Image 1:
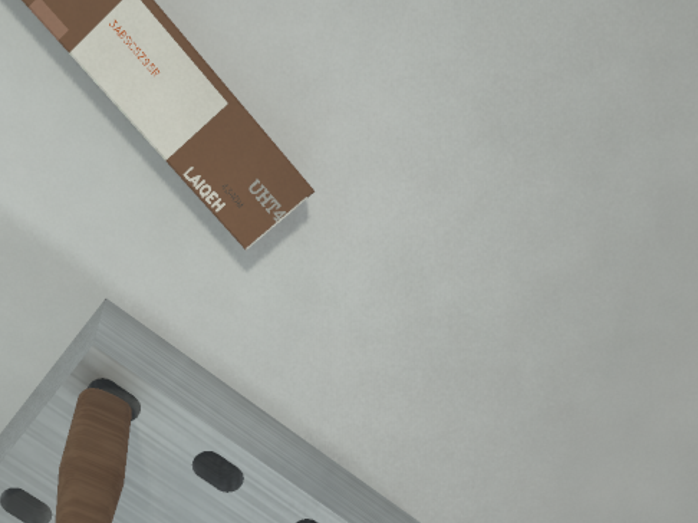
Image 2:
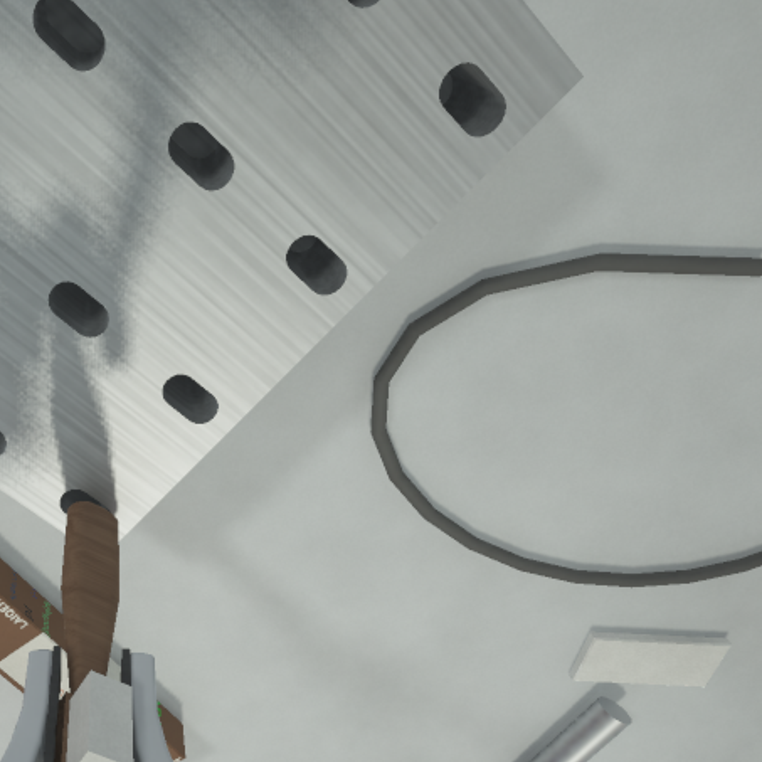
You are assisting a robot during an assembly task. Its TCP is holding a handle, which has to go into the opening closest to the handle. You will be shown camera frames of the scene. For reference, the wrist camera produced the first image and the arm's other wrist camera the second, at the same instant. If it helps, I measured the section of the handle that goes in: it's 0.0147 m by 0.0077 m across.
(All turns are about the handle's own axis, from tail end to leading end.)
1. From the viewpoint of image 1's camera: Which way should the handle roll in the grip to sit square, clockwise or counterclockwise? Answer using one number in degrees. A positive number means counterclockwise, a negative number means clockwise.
26
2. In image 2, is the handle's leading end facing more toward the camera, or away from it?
away
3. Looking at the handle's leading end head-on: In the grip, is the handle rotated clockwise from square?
no
